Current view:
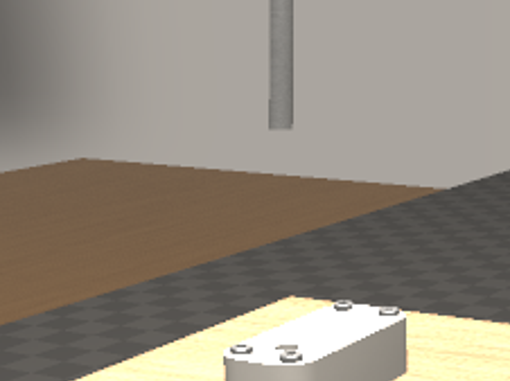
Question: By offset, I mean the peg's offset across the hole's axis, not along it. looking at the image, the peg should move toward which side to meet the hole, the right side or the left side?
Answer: the left side

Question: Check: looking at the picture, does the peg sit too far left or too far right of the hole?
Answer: Too far right

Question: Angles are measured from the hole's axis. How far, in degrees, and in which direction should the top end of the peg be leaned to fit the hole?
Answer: 3.4° to the left

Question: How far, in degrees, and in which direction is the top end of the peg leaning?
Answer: 3.4° to the right
